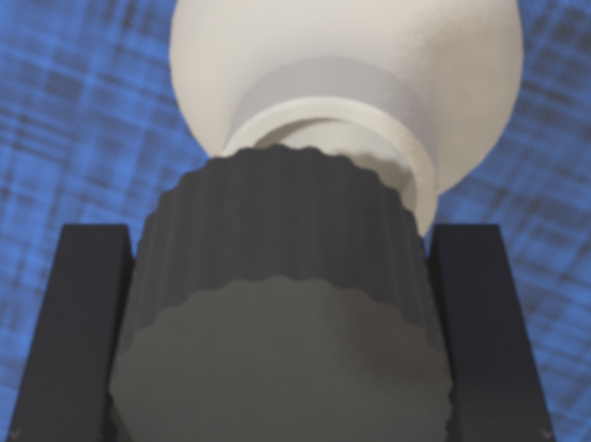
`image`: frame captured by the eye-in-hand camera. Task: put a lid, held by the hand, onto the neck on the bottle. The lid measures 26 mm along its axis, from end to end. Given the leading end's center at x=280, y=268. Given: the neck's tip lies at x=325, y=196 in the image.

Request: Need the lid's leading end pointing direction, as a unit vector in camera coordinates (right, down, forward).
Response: [0.00, -0.56, 0.83]

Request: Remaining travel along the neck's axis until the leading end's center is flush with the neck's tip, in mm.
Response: 23 mm

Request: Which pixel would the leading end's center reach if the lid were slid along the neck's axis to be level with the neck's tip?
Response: x=298, y=169

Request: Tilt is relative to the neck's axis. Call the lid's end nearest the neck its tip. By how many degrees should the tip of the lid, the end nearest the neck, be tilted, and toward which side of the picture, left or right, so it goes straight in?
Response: 6° to the right

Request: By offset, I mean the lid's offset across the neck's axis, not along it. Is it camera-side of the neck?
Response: Yes.

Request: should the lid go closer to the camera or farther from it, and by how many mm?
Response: farther from the camera, 4 mm

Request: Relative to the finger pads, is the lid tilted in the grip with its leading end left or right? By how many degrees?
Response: 0°

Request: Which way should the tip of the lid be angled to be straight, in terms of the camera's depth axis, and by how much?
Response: Toward the camera, 3°

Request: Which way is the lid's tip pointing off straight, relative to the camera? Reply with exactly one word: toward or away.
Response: away

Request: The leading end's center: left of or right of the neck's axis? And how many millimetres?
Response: left, 5 mm
